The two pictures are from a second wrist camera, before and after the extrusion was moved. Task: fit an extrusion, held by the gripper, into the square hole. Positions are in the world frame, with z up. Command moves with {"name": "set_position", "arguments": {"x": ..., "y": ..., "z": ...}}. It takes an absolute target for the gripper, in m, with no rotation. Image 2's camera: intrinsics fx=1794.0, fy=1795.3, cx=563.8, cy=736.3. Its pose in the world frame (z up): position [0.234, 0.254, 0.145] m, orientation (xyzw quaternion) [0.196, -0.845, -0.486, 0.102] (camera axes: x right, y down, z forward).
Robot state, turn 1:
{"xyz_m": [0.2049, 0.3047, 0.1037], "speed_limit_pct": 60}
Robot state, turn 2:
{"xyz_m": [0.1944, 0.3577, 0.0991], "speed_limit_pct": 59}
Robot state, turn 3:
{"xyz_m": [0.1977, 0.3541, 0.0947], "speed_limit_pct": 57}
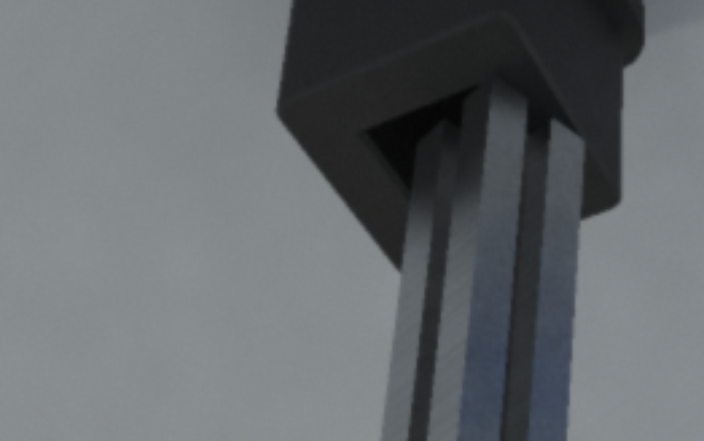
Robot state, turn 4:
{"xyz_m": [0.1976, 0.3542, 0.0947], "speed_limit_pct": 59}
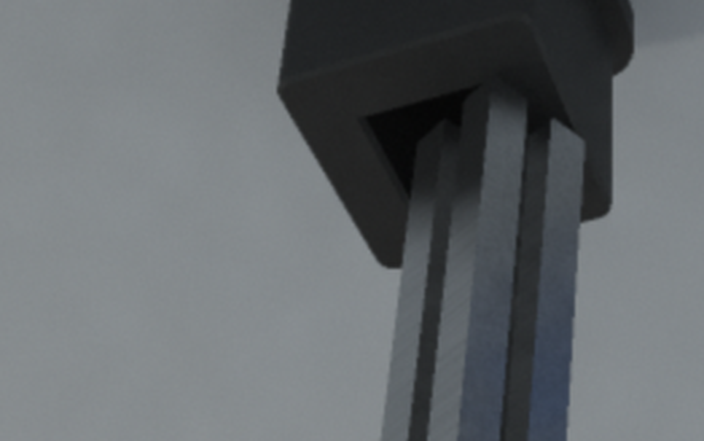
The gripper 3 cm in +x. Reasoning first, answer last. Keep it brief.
Now at [0.1976, 0.3542, 0.0947]
Move by [0.0300, 0.0000, 0.0000]
x: 0.1976 + 0.0300 = 0.2276
y: 0.3542 + 0.0000 = 0.3542
z: 0.0947 + 0.0000 = 0.0947
=> {"name": "set_position", "arguments": {"x": 0.2276, "y": 0.3542, "z": 0.0947}}
